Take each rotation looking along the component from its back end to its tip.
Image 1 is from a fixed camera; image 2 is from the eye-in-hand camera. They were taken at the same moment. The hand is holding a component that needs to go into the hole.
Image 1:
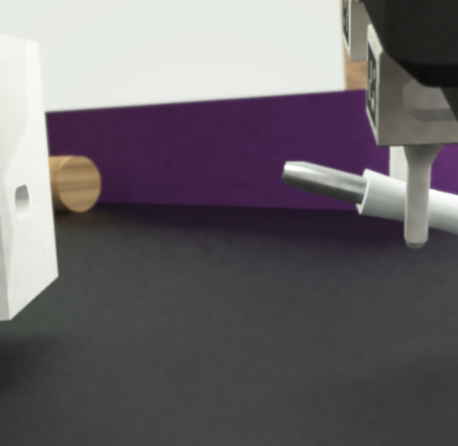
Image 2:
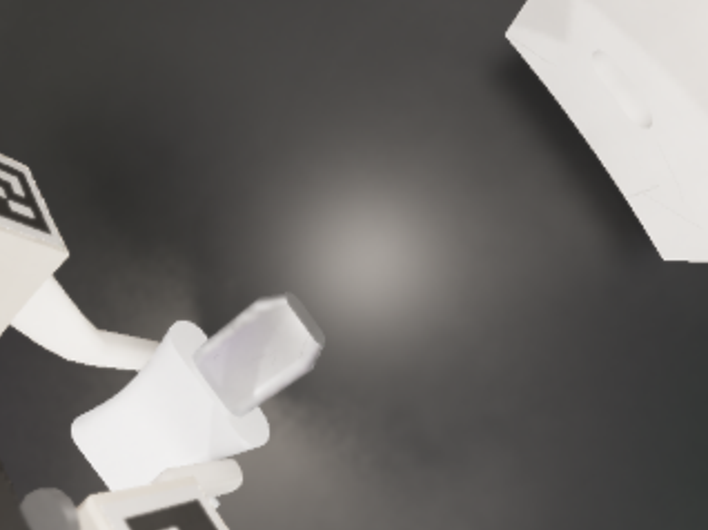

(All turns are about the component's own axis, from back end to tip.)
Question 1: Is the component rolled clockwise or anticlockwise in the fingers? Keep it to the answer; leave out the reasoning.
clockwise
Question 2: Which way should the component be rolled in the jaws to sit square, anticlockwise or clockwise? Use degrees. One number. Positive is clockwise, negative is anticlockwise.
-17
